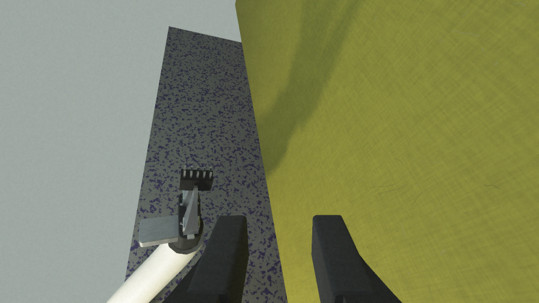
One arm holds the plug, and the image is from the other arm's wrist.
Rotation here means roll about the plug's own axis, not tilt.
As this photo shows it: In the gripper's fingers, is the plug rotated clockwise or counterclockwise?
Clockwise
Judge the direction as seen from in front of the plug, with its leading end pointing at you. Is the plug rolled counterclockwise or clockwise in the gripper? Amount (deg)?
Clockwise, 4°
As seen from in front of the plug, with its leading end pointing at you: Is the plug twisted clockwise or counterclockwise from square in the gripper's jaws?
Clockwise
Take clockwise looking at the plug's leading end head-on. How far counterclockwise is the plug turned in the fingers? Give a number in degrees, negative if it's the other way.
-4
